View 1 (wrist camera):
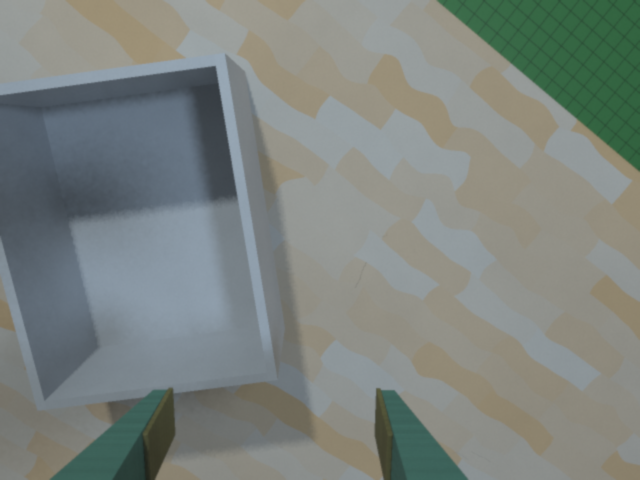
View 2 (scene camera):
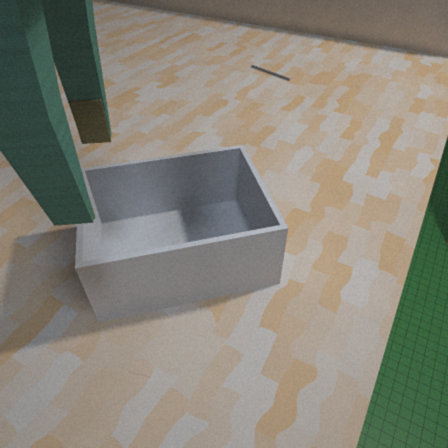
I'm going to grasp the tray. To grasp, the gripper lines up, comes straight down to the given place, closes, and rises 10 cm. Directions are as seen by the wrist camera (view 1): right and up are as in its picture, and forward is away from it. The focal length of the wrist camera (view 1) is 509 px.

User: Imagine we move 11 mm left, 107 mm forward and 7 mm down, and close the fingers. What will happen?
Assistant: A finger hits the tray on the way in.
